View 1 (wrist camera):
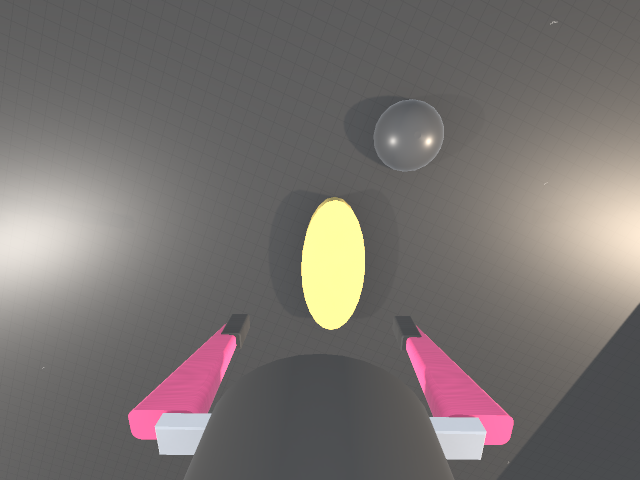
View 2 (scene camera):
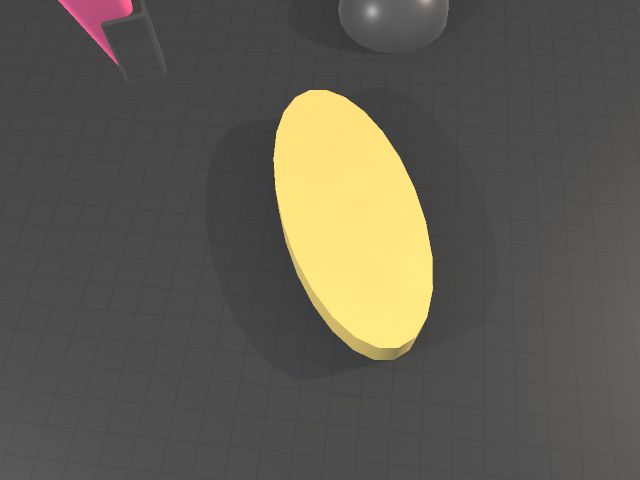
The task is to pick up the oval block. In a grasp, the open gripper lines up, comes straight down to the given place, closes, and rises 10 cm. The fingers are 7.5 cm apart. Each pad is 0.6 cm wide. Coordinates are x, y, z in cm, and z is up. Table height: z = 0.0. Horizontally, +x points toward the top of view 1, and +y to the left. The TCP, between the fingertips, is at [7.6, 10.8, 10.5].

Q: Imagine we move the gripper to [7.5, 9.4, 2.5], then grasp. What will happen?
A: The fingers miss it, and close on air.

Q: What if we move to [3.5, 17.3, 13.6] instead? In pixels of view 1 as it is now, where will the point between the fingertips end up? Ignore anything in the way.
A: [180, 434]

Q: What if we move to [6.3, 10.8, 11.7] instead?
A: [321, 357]

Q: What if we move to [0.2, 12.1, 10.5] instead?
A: [299, 432]

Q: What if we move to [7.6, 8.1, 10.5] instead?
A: [372, 322]

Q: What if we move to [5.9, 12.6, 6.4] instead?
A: [294, 310]

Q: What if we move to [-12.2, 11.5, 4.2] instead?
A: [313, 477]

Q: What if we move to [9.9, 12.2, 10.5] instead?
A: [293, 281]

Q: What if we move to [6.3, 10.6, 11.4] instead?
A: [324, 353]
